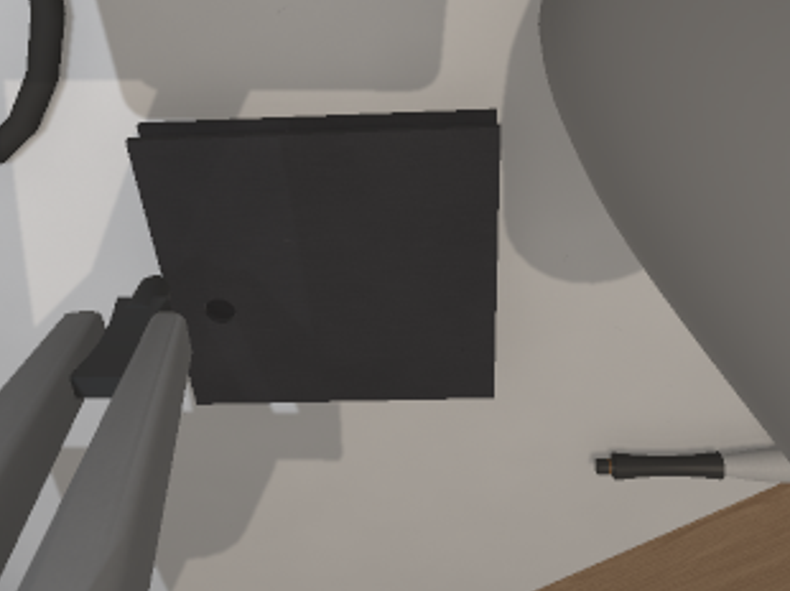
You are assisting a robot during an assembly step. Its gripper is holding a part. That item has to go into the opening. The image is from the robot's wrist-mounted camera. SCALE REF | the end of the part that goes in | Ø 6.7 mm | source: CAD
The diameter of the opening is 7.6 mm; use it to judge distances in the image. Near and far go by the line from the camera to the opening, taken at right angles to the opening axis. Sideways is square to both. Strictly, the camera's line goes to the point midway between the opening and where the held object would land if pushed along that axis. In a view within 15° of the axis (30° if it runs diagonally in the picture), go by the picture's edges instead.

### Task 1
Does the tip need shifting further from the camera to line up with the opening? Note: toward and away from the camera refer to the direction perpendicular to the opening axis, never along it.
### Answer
yes

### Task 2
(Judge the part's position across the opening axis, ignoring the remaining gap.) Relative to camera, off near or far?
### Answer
Near
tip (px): x=158, y=284
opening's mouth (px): x=220, y=311
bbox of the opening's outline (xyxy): [204, 299, 235, 323]
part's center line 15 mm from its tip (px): x=131, y=332
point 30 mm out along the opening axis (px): x=188, y=404
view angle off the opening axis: 42 degrees
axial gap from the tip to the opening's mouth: 18.1 mm
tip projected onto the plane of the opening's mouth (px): x=181, y=235
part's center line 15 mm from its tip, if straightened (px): x=134, y=333
